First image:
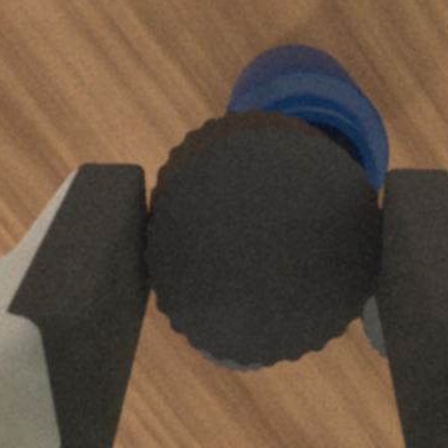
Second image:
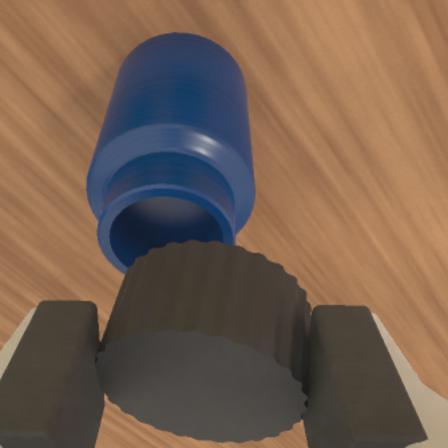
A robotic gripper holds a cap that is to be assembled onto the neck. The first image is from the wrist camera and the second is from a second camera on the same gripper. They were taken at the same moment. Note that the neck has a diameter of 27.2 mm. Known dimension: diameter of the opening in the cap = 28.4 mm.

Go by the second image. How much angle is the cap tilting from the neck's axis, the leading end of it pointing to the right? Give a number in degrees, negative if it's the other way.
+9
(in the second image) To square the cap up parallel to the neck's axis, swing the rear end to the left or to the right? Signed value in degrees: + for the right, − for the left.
+9
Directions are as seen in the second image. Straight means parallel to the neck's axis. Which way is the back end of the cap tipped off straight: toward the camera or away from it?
The back end is tipped away from the camera.
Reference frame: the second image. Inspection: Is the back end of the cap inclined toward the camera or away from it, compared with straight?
The back end is inclined 5° away from the camera.
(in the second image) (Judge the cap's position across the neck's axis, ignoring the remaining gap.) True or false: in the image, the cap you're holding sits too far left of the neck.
False
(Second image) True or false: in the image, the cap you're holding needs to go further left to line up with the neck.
True
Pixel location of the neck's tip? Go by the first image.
(306, 178)
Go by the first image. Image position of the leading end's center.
(253, 210)
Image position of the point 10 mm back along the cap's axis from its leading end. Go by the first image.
(262, 231)
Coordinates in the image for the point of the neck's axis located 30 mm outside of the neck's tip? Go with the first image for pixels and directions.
(319, 250)
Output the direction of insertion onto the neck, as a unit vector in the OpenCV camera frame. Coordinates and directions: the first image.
[-0.01, -0.16, 0.99]
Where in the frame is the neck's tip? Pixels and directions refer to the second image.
(166, 241)
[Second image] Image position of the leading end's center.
(215, 306)
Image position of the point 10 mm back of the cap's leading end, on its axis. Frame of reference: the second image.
(205, 356)
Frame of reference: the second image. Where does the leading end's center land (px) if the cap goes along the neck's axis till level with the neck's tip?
(215, 243)
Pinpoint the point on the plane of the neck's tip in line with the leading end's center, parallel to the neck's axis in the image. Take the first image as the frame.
(255, 177)
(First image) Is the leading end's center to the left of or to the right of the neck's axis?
Left
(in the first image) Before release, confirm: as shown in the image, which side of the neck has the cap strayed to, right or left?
Left
